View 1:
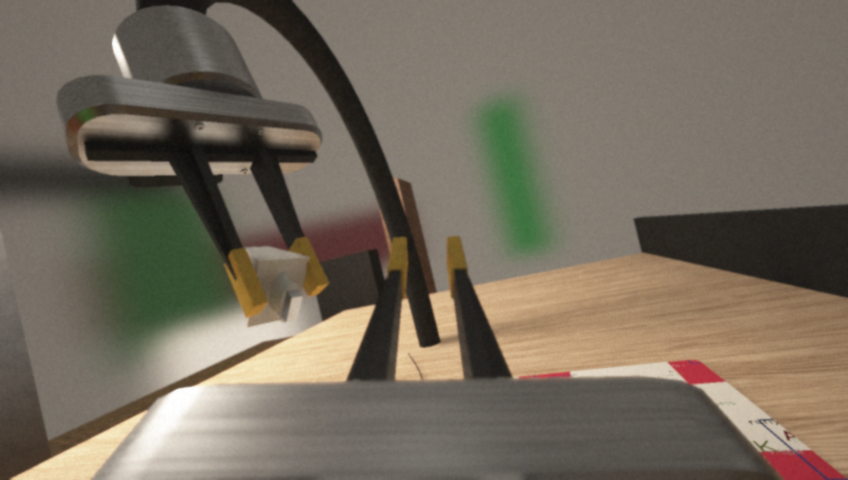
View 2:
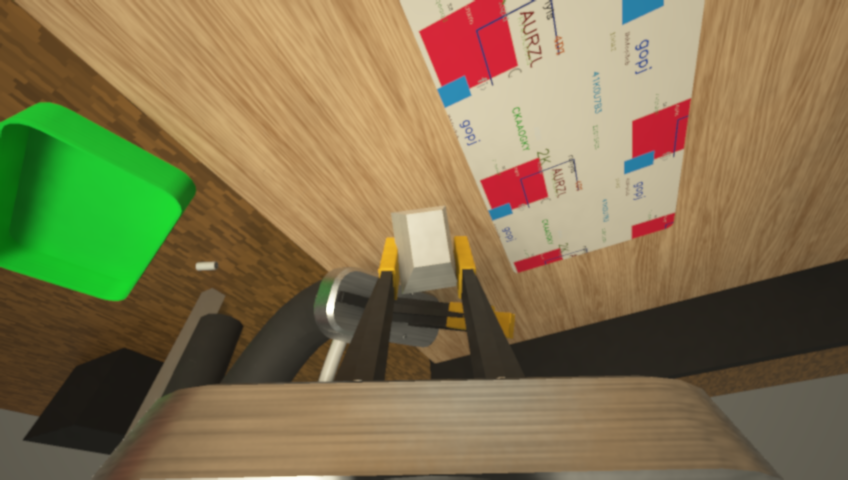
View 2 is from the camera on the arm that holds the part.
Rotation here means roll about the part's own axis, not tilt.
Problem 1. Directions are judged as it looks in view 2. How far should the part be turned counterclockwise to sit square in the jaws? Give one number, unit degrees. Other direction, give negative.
-7

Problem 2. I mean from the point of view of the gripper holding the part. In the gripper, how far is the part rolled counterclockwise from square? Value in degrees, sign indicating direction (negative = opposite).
7

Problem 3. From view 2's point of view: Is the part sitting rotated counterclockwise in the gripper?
yes

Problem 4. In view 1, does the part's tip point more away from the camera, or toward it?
toward

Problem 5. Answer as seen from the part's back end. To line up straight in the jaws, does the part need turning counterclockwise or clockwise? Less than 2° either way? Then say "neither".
clockwise
